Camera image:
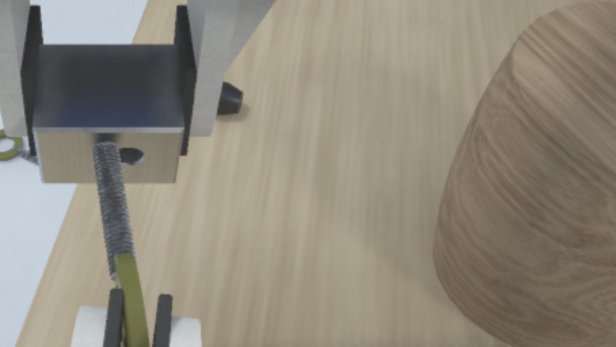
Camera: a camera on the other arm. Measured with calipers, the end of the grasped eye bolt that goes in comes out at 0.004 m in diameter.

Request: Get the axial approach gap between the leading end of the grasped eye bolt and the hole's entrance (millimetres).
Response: 0.5 mm
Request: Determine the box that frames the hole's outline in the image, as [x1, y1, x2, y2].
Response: [112, 148, 142, 164]
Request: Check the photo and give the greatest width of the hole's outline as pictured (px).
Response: 30 px
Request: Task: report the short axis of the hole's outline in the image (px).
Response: 16 px
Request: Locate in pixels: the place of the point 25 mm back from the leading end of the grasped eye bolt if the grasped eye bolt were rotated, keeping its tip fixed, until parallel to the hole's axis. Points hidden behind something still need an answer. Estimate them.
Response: (104, 318)
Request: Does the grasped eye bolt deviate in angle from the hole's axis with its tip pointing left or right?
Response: Left
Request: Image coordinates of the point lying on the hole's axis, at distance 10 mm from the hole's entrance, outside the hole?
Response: (128, 217)
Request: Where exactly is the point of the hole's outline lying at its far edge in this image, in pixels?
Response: (127, 164)
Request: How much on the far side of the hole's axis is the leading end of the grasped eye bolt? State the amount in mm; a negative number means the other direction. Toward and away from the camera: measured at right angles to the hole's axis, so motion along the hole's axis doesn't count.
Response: -3.4
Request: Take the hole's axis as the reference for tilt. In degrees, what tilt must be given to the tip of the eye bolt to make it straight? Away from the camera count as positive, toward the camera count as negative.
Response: +8°
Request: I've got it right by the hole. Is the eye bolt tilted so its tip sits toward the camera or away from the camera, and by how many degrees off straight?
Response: Tip toward the camera, 8°
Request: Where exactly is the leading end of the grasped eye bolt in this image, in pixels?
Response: (104, 147)
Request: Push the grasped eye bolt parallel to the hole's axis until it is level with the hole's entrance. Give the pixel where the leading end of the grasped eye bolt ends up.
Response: (104, 144)
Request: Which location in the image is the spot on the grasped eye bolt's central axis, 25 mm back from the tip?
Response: (131, 323)
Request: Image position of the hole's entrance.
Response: (127, 156)
